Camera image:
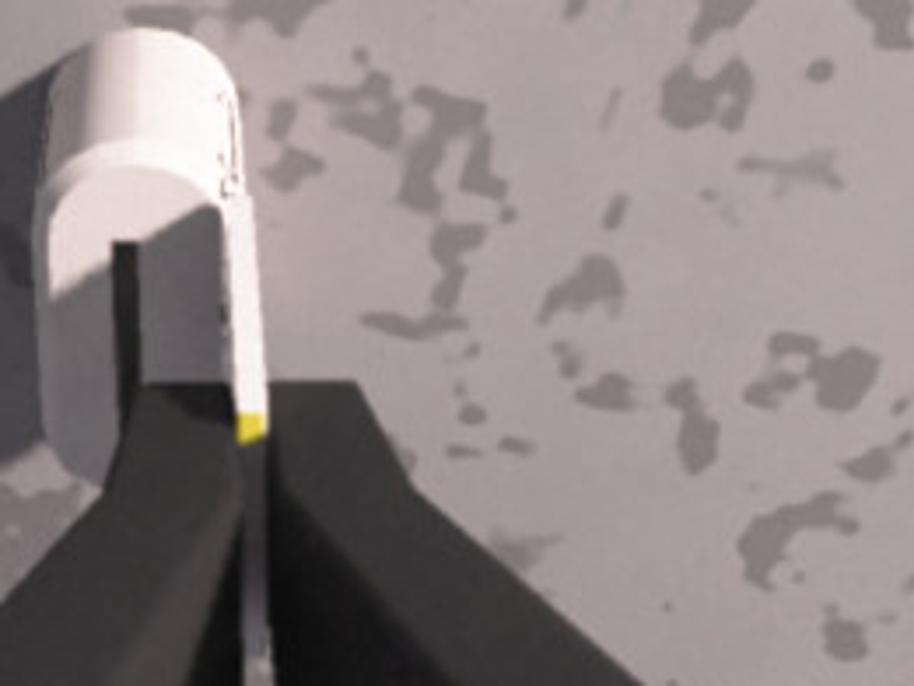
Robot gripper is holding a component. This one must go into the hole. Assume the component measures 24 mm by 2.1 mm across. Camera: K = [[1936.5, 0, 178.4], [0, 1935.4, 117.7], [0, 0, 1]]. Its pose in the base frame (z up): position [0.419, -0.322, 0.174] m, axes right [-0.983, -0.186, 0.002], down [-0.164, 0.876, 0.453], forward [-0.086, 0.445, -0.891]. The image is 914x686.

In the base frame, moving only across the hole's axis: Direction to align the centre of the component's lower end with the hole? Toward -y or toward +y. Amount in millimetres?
+y, 7.3 mm
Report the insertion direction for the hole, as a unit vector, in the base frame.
[0.00, 0.00, -1.00]
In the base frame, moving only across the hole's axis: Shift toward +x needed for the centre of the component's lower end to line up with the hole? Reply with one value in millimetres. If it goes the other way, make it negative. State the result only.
9.0
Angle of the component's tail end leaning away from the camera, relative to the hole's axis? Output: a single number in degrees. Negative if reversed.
0
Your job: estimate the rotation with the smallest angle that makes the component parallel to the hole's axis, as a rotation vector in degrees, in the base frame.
[0, 0, 0]
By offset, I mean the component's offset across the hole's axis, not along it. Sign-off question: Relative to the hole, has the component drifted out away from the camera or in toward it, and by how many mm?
In toward the camera, 5.4 mm
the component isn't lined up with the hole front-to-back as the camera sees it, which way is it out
forward, toward the camera
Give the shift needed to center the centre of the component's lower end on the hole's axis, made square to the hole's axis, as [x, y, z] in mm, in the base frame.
[9.0, 7.3, 0.0]
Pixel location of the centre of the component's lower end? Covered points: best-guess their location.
[239, 311]
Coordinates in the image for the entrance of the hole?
[127, 354]
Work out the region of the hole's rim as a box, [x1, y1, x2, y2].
[109, 240, 145, 462]
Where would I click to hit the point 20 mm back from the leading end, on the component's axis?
[247, 444]
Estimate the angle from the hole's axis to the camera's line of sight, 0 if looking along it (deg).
34°
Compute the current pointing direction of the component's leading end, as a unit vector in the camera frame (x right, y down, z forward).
[0.00, -0.45, 0.89]
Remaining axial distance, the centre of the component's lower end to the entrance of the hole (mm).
1.2 mm
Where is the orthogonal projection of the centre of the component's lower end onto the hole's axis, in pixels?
[127, 361]
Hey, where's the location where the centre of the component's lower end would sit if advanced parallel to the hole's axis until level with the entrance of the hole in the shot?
[239, 304]
